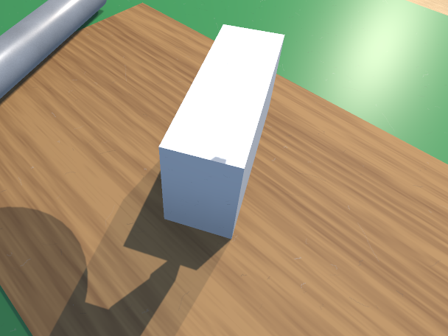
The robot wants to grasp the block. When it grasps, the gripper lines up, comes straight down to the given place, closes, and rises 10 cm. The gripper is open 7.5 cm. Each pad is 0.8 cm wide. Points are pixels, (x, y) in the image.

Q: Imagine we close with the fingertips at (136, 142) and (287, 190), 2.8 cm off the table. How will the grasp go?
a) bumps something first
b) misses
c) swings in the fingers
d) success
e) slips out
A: d
